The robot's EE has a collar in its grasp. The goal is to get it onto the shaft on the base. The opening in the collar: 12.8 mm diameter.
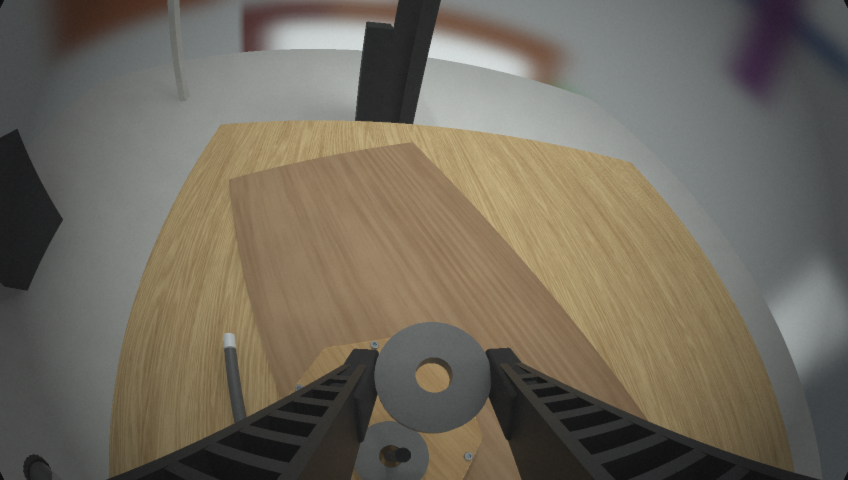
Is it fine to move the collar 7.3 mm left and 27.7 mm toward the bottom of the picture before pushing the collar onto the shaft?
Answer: No. Tilt the collar's back end 6.7° right and 2.2° toward the top of the picture, pivoting on its leading end. Then make that move, and guide it straight on.
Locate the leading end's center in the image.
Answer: (431, 379)
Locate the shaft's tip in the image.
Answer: (403, 455)
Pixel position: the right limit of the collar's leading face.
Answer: (485, 379)
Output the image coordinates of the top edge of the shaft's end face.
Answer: (403, 447)
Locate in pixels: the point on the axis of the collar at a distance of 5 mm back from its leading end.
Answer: (433, 376)
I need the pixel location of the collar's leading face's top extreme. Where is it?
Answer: (431, 329)
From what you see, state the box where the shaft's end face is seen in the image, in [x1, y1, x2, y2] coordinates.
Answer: [395, 447, 411, 462]
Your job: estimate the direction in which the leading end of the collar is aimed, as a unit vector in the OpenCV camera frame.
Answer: [-0.08, 0.64, 0.76]
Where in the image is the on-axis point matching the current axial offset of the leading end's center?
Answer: (410, 454)
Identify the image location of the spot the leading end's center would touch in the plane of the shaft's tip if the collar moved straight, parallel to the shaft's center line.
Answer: (422, 390)
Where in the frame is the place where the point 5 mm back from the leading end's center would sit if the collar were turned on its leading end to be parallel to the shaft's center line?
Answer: (435, 375)
